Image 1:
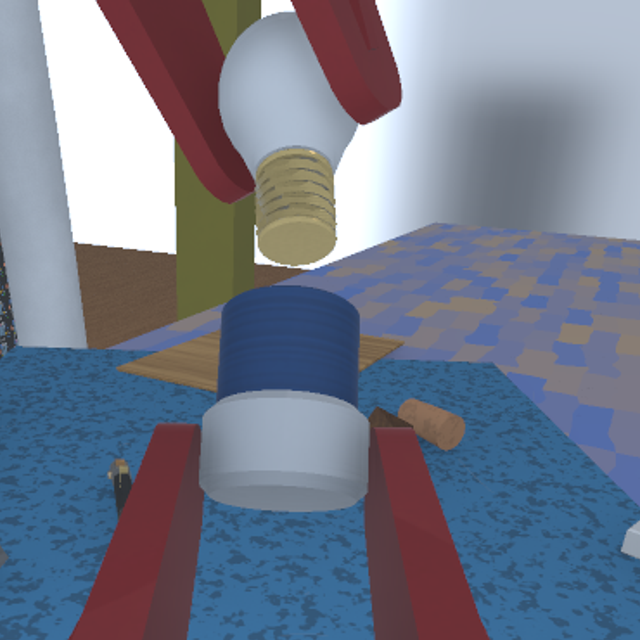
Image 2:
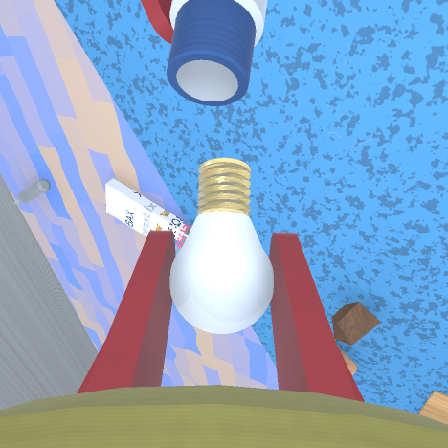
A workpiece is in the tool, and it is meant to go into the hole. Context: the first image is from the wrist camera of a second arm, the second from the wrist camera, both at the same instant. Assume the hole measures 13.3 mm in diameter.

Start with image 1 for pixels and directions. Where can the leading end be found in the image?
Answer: [296, 245]
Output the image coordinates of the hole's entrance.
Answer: [290, 315]
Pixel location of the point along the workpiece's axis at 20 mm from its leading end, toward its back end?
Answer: [292, 129]
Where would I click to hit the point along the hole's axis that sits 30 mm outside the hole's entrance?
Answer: [300, 107]
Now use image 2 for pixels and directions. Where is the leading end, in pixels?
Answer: [224, 168]
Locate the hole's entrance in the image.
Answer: [207, 82]
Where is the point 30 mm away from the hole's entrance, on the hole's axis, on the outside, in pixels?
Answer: [185, 215]
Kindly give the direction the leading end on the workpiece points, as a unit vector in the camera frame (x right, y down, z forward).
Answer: [0.03, -0.99, 0.17]
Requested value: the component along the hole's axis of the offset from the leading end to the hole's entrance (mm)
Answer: 15.4 mm
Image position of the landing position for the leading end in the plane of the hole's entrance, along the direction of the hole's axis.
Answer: [233, 107]
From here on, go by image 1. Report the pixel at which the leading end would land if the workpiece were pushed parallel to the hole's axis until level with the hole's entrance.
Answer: [292, 345]
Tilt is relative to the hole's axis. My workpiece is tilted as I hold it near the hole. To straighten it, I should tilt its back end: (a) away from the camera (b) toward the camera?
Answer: b
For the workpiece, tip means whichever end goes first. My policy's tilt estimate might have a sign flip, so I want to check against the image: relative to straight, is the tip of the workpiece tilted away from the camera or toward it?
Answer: The tip is tilted toward the camera.
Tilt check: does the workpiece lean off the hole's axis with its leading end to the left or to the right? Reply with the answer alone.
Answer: Right
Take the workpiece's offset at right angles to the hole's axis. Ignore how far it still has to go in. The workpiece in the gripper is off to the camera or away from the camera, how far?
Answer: Away from the camera, 9.9 mm.
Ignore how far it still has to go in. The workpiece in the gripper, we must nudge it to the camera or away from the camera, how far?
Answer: To the camera, 9.9 mm.
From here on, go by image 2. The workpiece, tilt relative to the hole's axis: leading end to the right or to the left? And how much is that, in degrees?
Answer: Left, 6°
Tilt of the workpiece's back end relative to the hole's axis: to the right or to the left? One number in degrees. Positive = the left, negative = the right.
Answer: -6
